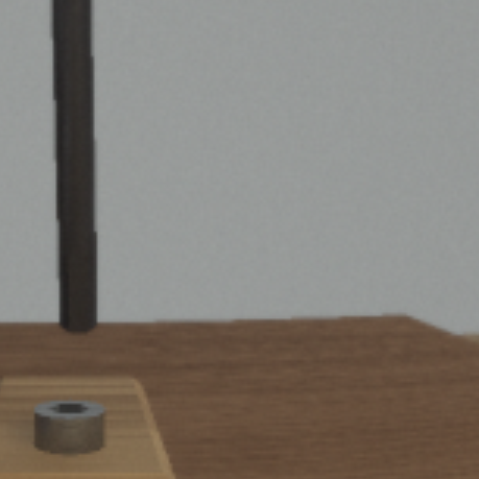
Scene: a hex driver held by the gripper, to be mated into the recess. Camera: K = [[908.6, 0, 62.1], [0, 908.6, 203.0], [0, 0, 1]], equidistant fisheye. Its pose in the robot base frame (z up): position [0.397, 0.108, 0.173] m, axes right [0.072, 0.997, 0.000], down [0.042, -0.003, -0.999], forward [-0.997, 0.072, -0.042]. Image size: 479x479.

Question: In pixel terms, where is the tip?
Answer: (78, 327)

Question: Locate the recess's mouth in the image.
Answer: (69, 409)

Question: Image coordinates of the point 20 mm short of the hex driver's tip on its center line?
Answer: (75, 169)

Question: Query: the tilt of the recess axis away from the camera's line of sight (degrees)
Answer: 75

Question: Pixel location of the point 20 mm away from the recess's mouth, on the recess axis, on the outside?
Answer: (69, 255)

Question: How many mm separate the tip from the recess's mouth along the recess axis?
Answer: 11.1 mm

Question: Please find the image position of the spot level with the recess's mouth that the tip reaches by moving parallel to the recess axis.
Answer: (78, 413)

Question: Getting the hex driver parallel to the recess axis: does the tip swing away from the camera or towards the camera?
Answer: Towards

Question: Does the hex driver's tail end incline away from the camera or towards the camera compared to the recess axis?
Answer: Towards

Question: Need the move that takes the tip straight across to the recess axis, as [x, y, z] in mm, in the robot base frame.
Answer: [-2.4, -0.9, 0.0]

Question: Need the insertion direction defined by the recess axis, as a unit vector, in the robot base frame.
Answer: [0.00, 0.00, -1.00]

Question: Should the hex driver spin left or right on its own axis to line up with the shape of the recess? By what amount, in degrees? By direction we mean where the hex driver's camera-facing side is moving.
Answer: Unclear from this view: probably between 20° left and 19° right. A closer look or another angle would help.

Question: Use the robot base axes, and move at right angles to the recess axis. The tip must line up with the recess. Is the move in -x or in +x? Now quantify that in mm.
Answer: 2.4 mm -x

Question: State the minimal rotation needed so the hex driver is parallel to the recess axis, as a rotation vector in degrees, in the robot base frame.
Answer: [-2, -10, 0]

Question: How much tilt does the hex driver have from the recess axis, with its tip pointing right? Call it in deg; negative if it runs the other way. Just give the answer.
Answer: 1

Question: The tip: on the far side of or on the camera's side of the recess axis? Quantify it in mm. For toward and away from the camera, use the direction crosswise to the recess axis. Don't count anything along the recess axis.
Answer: 2.3 mm to the camera's side

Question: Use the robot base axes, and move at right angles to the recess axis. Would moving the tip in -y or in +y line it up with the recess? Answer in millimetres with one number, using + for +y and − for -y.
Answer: -0.9
